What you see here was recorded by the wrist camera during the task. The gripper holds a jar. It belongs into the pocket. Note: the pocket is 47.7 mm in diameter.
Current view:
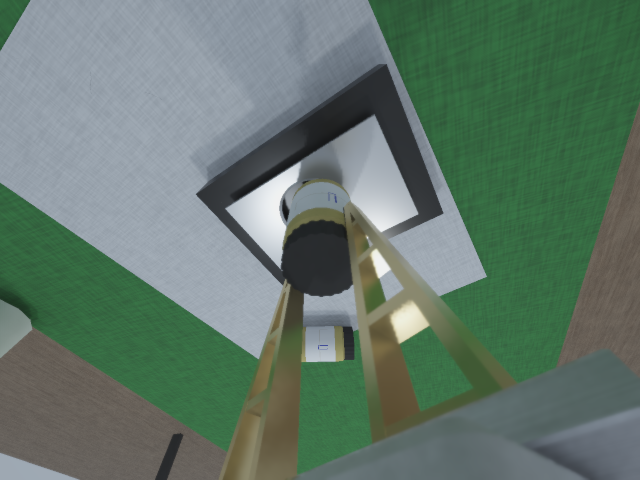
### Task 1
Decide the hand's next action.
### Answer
Move the jar 6 mm left and 11 mm away from the camera. Then guide it straight in.

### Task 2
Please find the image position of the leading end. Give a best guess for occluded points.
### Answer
(321, 206)

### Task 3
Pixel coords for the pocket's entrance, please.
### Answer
(313, 210)

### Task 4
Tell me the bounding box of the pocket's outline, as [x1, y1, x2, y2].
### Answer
[281, 181, 344, 236]

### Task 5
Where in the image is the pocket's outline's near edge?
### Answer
(313, 181)

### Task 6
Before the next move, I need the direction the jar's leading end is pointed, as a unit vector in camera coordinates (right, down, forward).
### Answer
[0.00, -0.55, 0.83]

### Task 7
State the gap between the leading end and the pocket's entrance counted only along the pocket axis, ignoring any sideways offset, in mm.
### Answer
14

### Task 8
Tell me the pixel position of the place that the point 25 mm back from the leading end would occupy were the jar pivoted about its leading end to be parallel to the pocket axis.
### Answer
(321, 224)

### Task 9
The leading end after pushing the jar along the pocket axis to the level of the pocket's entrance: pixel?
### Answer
(321, 197)
